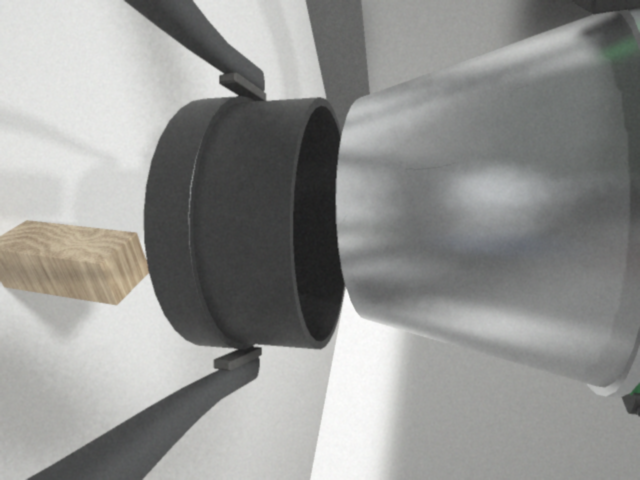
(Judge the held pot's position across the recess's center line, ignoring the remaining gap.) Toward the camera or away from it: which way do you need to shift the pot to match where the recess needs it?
Away
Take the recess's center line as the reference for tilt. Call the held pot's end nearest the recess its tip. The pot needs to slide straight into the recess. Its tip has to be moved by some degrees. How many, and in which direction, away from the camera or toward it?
7 degrees, toward the camera.
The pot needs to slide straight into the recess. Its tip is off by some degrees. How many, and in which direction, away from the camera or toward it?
7 degrees, away from the camera.
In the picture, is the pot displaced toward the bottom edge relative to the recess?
No
